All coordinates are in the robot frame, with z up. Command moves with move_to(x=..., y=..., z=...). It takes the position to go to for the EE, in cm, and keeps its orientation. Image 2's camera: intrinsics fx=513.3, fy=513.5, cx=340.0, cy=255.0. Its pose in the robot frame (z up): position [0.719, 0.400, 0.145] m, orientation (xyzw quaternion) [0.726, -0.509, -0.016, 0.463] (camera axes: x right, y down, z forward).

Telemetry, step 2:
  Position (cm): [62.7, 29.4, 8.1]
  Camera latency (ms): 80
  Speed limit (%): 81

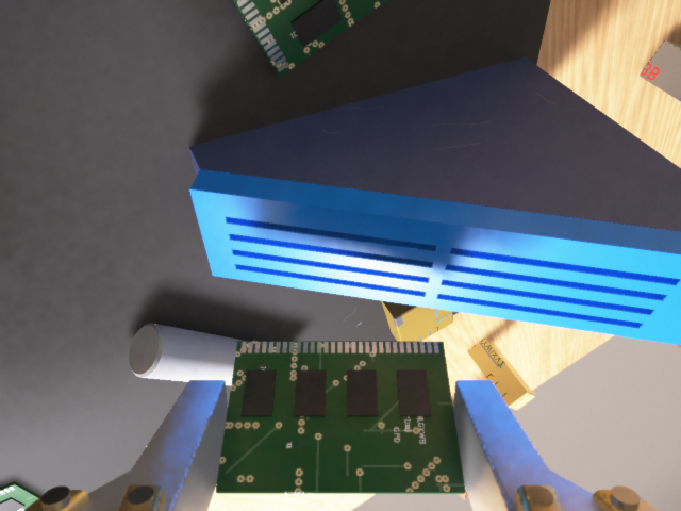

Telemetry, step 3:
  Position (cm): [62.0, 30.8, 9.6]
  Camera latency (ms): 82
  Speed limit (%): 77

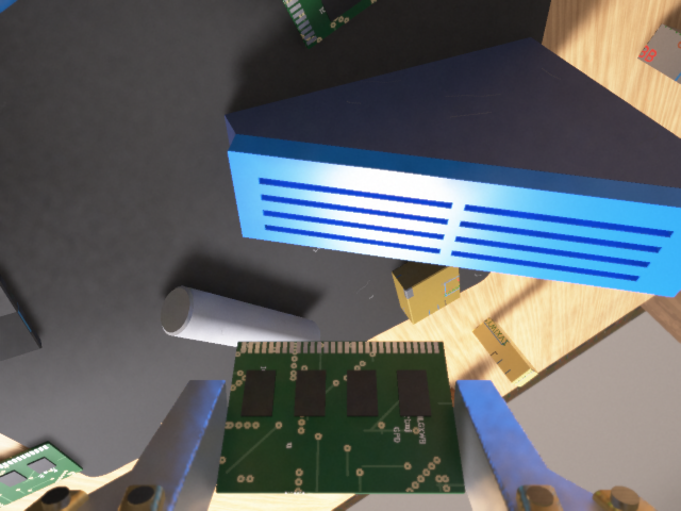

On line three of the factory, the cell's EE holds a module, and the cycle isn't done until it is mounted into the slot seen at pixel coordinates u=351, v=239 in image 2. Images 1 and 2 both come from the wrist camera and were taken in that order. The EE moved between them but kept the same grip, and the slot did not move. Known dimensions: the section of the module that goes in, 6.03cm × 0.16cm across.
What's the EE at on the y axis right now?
30.8
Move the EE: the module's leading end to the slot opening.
move_to(x=63.1, y=29.0, z=6.1)
